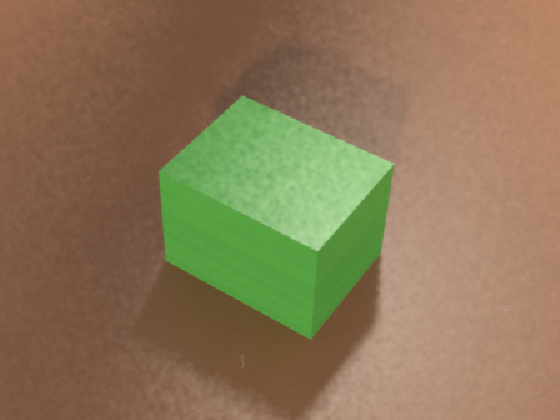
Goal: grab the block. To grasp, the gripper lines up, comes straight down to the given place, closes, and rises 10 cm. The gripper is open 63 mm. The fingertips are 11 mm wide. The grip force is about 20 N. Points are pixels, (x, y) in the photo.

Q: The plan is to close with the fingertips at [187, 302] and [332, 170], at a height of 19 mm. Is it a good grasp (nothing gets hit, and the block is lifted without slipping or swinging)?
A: Yes.
